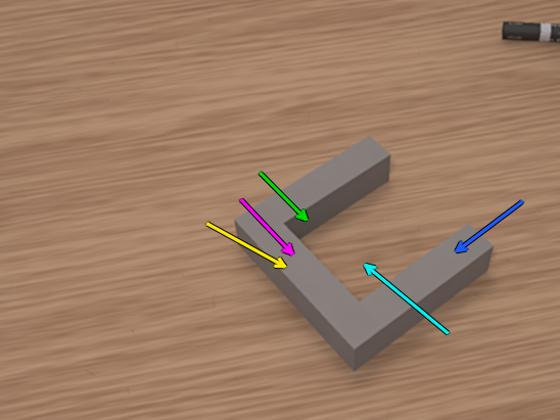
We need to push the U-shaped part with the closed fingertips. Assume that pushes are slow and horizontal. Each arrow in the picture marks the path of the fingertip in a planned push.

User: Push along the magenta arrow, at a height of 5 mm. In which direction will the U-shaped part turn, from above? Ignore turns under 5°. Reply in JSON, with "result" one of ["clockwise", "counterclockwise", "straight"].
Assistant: {"result": "counterclockwise"}
